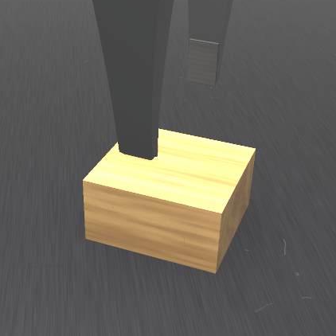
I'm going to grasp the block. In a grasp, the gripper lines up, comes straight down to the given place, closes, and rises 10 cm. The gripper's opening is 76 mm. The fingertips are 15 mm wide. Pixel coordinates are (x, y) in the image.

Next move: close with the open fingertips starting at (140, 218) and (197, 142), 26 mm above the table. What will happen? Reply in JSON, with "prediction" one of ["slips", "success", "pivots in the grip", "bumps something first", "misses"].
{"prediction": "success"}
